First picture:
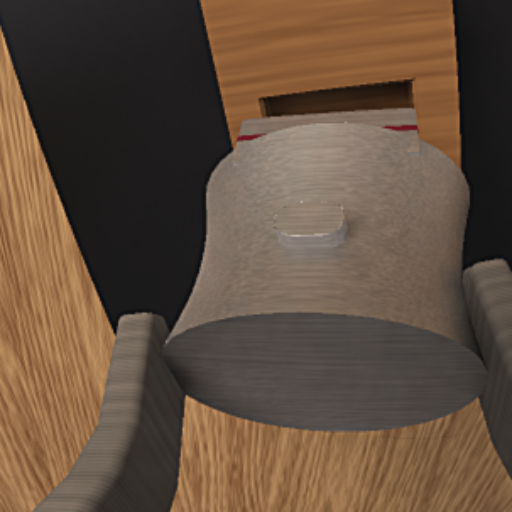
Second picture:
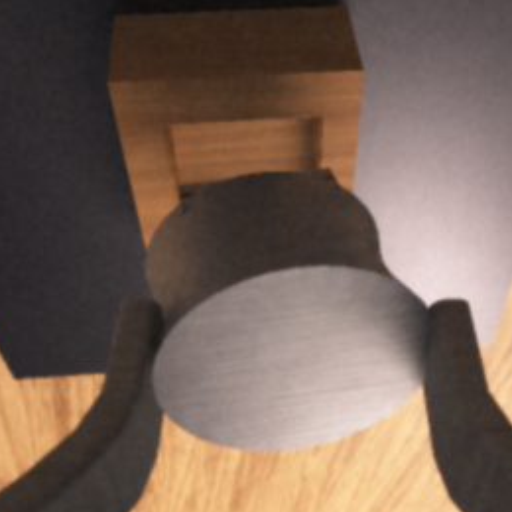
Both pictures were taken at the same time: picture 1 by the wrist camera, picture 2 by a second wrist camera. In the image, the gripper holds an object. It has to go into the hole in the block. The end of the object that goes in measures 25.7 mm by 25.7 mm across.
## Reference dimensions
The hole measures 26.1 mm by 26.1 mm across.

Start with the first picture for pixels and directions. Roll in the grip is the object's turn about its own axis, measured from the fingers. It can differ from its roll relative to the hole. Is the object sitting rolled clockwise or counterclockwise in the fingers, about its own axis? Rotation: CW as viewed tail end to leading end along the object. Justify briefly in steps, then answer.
Across its leading end, its midline runs from (265, 176) to (414, 168)
Square in the fingers, that would run from (264, 174) to (414, 170)
So it's rolled about 2° counterclockwise
=> Counterclockwise
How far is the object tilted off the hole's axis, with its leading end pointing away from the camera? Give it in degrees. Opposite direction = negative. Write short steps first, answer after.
If it were straight, the object would be seen about 28° from end-on
It's seen about 44° from end-on
Its tail end leans 44 - 28 = 16° away from the camera, so its leading end points toward the camera
=> -16
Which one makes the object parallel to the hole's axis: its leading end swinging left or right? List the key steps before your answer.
Leading end at (338, 172)
30 mm back along its center line: (324, 333)
If it were straight, that would be at (343, 290)
The difference has a component of 22.6 px left
At about 8.05 px/mm, that's 22.6 / 8.05 = 2.8 mm
Its tail end leans asin(2.8 / 30) = 5° that way, so its leading end points right
=> Left
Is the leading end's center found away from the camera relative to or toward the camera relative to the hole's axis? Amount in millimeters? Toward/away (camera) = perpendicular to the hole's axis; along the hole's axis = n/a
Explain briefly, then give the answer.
The first picture: leading end at (338, 172), hole at (346, 158)
The second picture: leading end at (258, 240), hole at (247, 184)
Let g be the gap along the axis, d the offset away from the first picture's camera, and s the offset to the right in the first picture
s ≈ -1.5 mm
In the first picture it looks 2.1 mm out along the axis: 0.45 g + 0.89 d + 0.01 s = 2.1
In the second picture it looks 9.9 mm out along the axis: 0.64 g - 0.76 d - 0.05 s = 9.9
Solving: g = 11.4 mm, d = -3.4 mm
=> Toward, 3.4 mm
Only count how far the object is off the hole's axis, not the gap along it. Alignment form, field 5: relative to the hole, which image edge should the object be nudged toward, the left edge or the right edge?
Right edge
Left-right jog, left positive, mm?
-1.5 mm
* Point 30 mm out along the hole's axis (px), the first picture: (353, 256)
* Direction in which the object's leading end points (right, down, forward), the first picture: [0.17, -0.72, 0.67]
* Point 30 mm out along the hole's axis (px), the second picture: (256, 307)
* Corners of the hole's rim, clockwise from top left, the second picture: (166, 127), (319, 119), (314, 231), (185, 239)
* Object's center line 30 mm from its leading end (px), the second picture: (289, 337)
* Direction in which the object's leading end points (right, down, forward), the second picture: [-0.19, -0.62, 0.76]
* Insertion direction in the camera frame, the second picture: [-0.09, -0.82, 0.57]
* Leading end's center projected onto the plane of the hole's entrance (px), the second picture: (254, 198)
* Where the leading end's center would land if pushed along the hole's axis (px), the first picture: (336, 142)
